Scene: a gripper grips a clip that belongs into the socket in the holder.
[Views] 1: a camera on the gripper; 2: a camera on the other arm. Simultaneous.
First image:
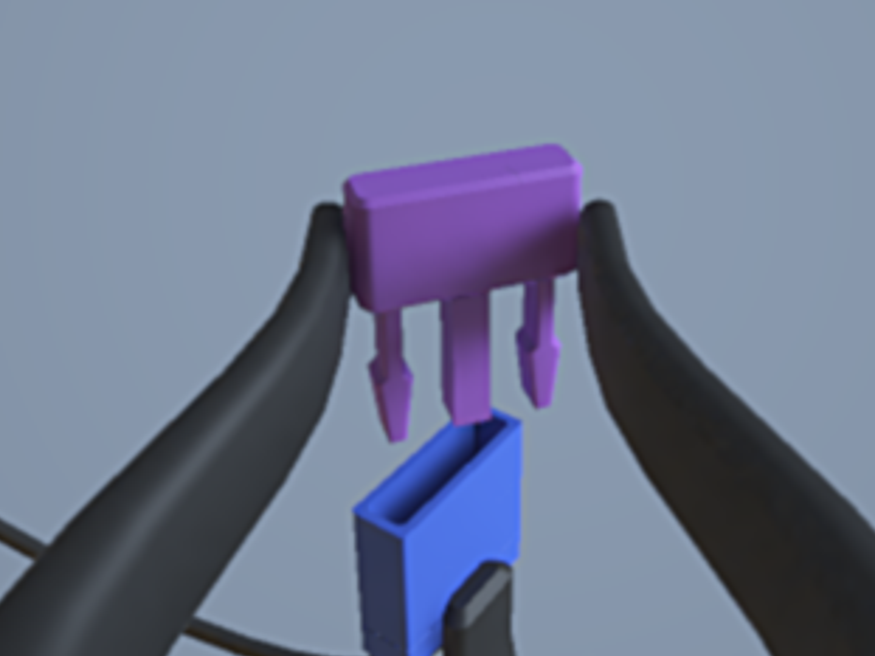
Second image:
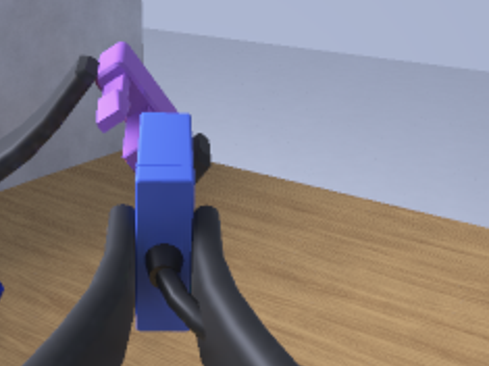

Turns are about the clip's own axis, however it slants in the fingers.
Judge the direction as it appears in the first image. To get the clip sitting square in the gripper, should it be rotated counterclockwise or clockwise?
Clockwise
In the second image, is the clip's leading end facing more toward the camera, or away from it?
Toward
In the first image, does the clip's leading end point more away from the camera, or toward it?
Away
